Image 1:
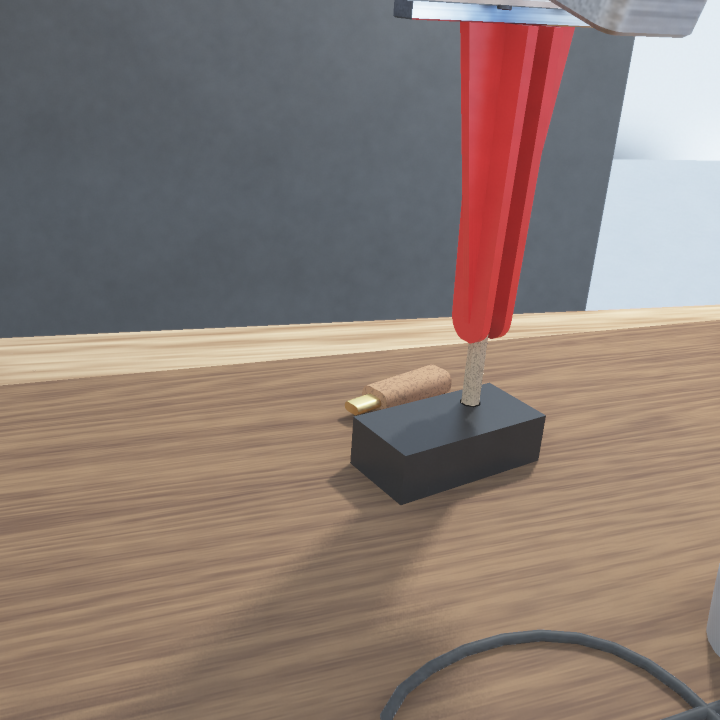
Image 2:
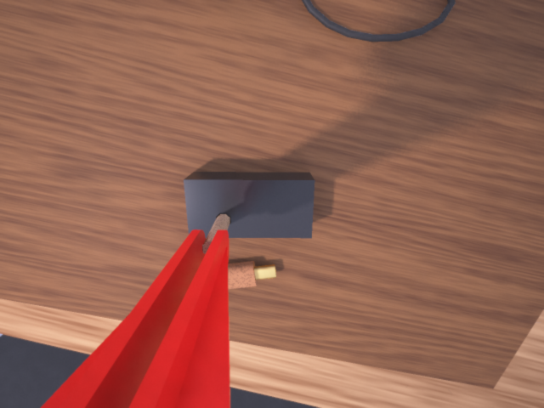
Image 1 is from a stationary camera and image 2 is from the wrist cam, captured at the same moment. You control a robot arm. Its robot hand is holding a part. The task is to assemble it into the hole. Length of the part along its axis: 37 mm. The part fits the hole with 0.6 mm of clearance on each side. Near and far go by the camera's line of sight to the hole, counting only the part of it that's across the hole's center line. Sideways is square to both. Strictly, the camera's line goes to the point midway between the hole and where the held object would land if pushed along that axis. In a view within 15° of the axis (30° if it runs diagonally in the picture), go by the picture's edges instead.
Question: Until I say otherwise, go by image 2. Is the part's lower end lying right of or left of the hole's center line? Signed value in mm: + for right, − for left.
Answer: 0.0
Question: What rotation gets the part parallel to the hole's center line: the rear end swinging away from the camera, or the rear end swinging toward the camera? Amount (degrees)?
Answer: 0 degrees
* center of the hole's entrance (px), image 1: (470, 402)
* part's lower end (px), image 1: (470, 402)
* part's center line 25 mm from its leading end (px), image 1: (477, 347)
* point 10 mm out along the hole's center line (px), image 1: (473, 380)
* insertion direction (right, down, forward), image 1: [-0.07, 0.91, 0.40]
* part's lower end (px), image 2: (223, 220)
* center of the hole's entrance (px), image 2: (223, 219)
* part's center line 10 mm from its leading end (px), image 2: (220, 226)
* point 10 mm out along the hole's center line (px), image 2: (220, 226)
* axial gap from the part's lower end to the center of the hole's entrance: 0.1 mm
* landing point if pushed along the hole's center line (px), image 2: (223, 219)
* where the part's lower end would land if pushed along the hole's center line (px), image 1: (470, 402)
